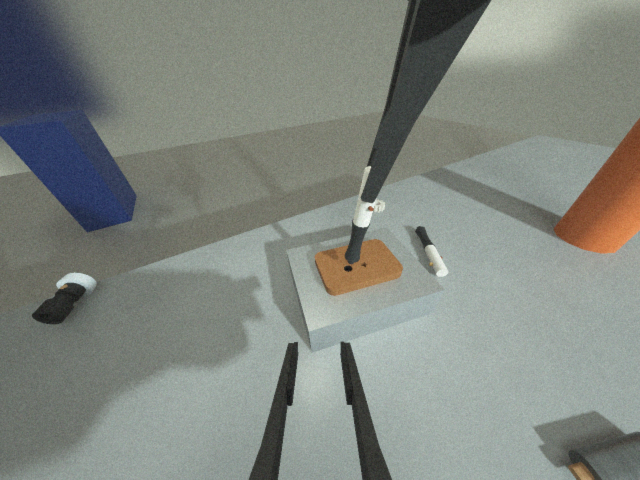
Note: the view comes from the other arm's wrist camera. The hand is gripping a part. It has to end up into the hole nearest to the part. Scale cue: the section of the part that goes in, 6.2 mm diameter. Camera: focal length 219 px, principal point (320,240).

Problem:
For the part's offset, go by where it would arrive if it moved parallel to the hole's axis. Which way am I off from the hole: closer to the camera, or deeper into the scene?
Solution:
Closer to the camera.
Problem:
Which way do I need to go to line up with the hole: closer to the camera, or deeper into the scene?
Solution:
Deeper into the scene.
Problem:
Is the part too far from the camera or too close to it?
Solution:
Too close to the camera, by 2.0 mm.
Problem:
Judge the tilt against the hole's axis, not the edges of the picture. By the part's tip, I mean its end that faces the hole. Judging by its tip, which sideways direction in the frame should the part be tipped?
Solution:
Right
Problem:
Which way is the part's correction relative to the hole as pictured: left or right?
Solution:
Left
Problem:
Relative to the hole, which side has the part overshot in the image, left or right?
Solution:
Right
